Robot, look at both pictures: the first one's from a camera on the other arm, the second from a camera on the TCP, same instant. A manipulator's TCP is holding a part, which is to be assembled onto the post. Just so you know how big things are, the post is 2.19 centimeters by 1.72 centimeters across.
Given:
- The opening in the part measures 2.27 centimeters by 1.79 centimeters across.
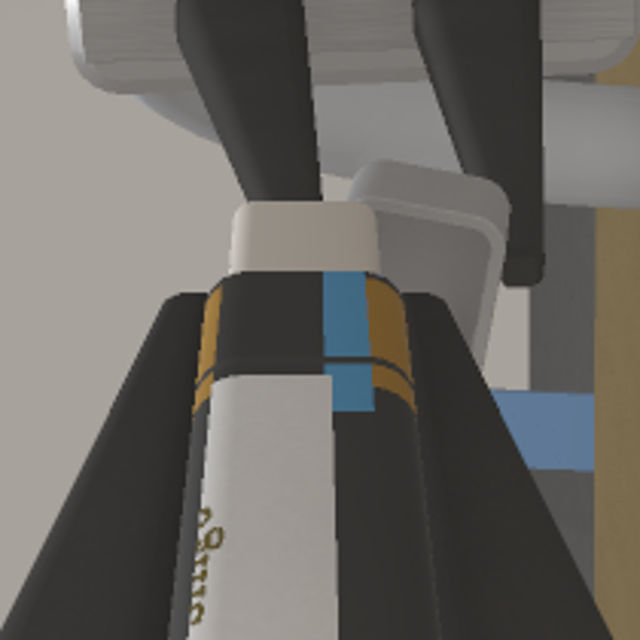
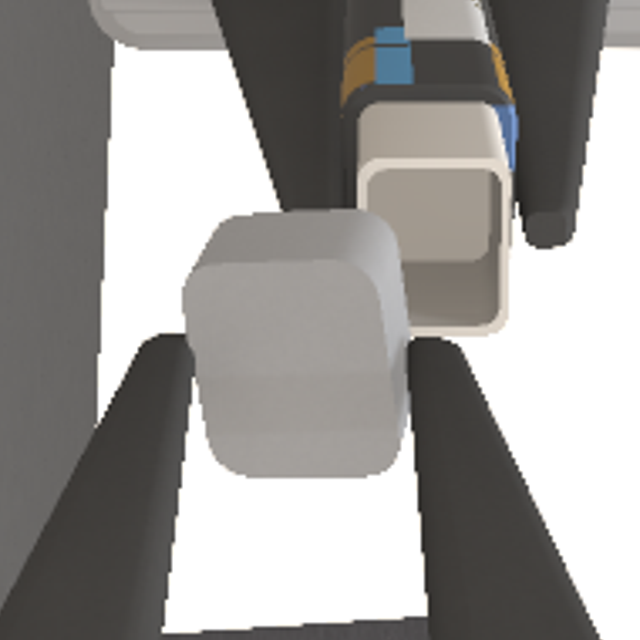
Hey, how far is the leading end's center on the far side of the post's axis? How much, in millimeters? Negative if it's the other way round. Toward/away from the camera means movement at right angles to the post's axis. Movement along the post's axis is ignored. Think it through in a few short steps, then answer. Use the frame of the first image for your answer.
The first image: leading end at [410, 298], post at [304, 280]
The second image: leading end at [314, 315], post at [434, 248]
Let g be the gap along the axis, d the offset away from the first image's camera, and s the offset to the right in the first image
s ≈ 13.1 mm
In the first image it looks -2.3 mm out along the axis: 0.52 g - 0.85 d + 0.06 s = -2.3
In the second image it looks 6.3 mm out along the axis: 0.4 g + 0.91 d - 0.14 s = 6.3
Solving: g = 5.0 mm, d = 6.7 mm
Final answer: 6.7

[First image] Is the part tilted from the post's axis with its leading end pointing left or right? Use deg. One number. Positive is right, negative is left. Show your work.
Leading end at [410, 298]
10 mm back along its center line: [418, 263]
If it were straight, that would be at [405, 258]
The difference has a component of 12.6 px right
At about 7.5 px/mm, that's 12.6 / 7.5 = 1.7 mm
Its back end leans asin(1.7 / 10) = 10° that way, so its leading end points left
Final answer: -10

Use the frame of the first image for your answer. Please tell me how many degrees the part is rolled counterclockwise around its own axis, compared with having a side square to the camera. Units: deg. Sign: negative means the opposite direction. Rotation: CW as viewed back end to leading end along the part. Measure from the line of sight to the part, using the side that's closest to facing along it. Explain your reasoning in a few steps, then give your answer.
Across its leading end, its midline runs from [328, 282] to [493, 314]
Square to the camera, that would run from [329, 278] to [492, 318]
So it's rolled about 3° clockwise
Final answer: -3

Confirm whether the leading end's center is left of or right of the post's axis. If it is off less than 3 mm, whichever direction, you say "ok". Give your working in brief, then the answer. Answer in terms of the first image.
Leading end at [410, 298], post at [304, 280]
Gap along the axis ≈ 5.1 mm
Pushed straight on, it lands at [413, 320]
Its miss has a component of 105.9 px right
Scale that way ≈ 8.1 px/mm
Offset = 105.9 / 8.1 = 13.1 mm
Final answer: right

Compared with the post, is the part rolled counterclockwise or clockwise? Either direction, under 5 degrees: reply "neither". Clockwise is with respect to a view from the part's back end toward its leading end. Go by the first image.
counterclockwise

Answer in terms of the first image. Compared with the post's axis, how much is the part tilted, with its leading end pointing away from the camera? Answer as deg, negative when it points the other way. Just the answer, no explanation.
-4

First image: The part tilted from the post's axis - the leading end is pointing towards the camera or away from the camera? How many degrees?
4 degrees towards

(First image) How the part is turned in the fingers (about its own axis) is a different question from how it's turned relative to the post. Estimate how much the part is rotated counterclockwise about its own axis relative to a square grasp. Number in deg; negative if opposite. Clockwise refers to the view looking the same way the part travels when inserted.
9
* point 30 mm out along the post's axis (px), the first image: [304, 168]
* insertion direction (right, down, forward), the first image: [0.00, 0.39, -0.92]
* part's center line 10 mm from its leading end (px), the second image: [295, 361]
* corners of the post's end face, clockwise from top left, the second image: [357, 158], [511, 157], [508, 336], [358, 336]
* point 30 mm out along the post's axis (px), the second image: [445, 374]
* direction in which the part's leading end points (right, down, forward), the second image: [0.19, -0.36, 0.91]
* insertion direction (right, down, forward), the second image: [0.02, -0.30, 0.95]
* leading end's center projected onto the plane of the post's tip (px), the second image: [315, 295]
